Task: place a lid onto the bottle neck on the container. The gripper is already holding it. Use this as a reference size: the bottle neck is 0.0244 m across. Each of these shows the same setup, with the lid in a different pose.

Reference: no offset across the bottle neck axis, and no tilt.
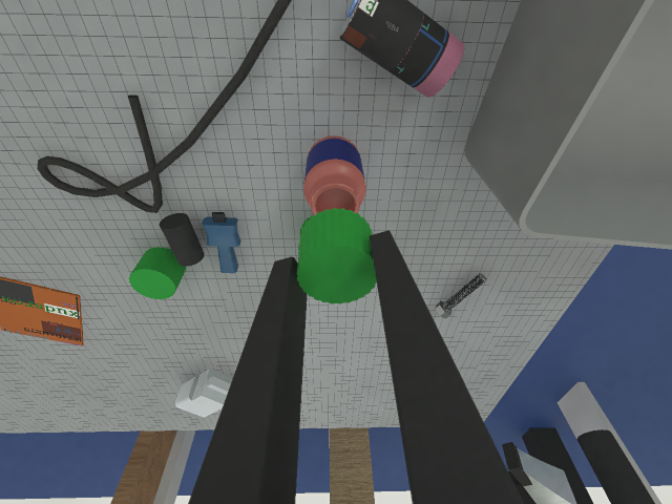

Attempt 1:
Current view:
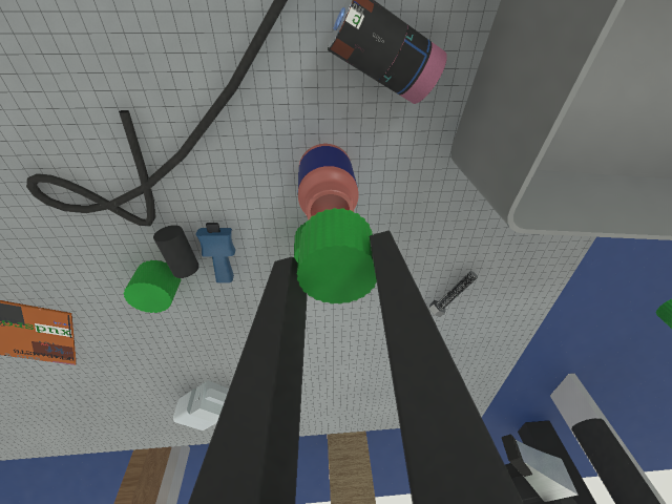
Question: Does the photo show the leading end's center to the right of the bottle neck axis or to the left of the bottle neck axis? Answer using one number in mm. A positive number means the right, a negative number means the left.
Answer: 1
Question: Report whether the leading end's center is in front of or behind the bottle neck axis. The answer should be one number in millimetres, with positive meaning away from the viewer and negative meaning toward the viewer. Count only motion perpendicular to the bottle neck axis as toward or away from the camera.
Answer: -4
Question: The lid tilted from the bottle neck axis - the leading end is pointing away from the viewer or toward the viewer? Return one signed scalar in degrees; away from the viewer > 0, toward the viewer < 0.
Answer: -1
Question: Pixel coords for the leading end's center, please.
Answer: (336, 238)
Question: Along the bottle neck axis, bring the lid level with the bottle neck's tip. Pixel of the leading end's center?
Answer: (332, 205)

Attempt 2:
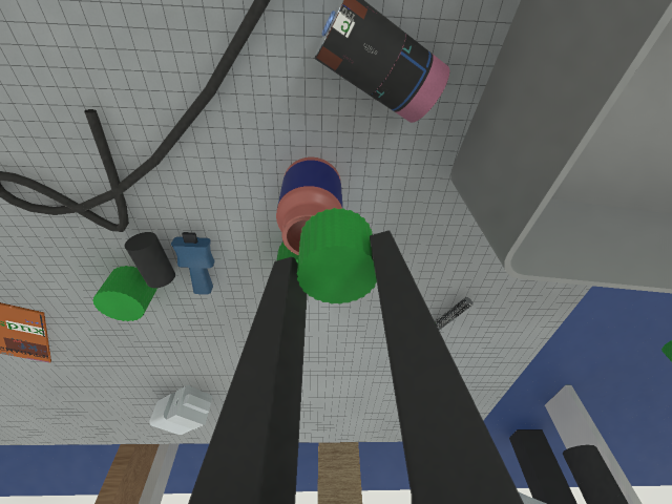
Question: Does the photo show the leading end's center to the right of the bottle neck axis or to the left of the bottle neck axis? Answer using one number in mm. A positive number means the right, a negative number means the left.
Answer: 12
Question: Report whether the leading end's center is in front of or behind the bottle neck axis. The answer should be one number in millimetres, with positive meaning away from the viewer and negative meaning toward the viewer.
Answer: -5
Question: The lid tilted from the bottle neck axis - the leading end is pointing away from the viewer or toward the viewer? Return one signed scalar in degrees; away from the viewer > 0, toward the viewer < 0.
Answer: 0
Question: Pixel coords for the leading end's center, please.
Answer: (336, 238)
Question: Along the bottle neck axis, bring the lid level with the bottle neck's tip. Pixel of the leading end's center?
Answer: (336, 229)

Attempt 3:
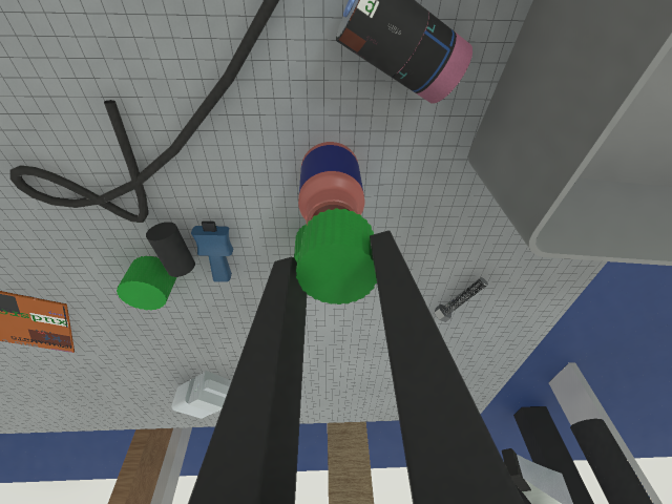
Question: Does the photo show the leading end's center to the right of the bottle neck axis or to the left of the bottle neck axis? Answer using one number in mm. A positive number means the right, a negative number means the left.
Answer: 2
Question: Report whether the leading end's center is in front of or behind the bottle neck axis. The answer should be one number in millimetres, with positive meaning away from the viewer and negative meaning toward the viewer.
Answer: 0
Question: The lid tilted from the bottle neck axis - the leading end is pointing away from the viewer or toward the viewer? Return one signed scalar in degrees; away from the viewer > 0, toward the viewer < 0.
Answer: 5
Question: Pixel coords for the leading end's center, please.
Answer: (338, 239)
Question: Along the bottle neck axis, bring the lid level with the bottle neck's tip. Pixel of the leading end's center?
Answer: (337, 221)

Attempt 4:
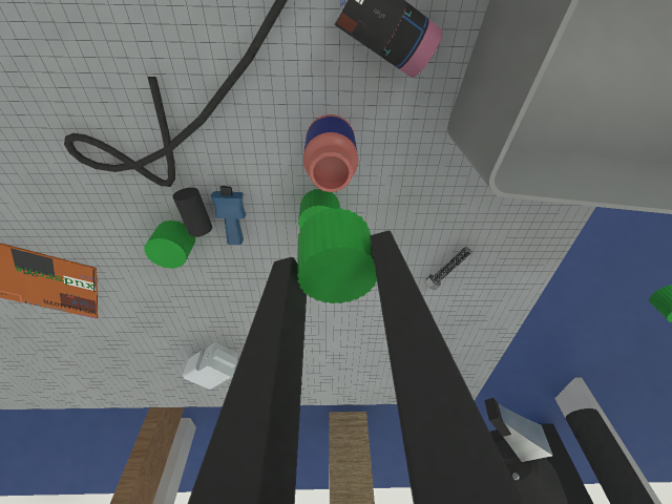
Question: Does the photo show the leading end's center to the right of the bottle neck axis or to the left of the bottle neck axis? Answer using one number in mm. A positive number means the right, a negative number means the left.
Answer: 1
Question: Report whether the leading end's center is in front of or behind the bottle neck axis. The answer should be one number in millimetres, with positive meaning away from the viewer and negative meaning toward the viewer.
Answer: 2
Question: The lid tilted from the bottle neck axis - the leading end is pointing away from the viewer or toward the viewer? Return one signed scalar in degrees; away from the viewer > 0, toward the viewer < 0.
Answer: -2
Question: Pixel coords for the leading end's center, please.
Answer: (334, 237)
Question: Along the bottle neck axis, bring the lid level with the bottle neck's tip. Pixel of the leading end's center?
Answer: (332, 176)
